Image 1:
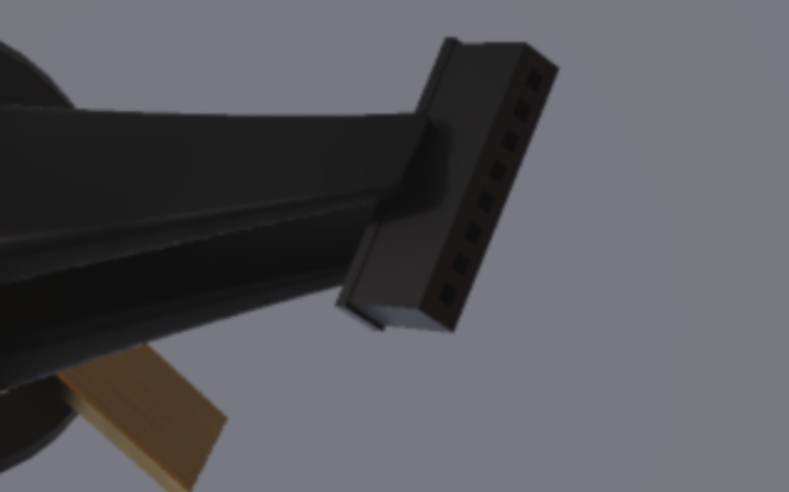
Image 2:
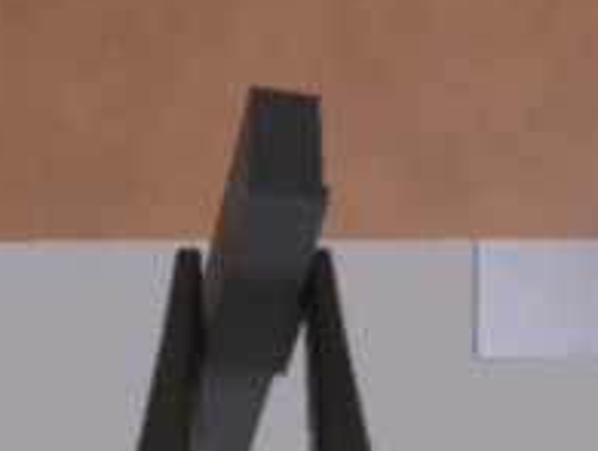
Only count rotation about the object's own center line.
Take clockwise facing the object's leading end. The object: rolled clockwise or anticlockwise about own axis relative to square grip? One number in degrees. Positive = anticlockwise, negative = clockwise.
11.0
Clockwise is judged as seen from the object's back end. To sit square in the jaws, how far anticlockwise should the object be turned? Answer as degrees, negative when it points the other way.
11.0
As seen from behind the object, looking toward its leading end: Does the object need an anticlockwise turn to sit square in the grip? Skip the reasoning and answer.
Yes
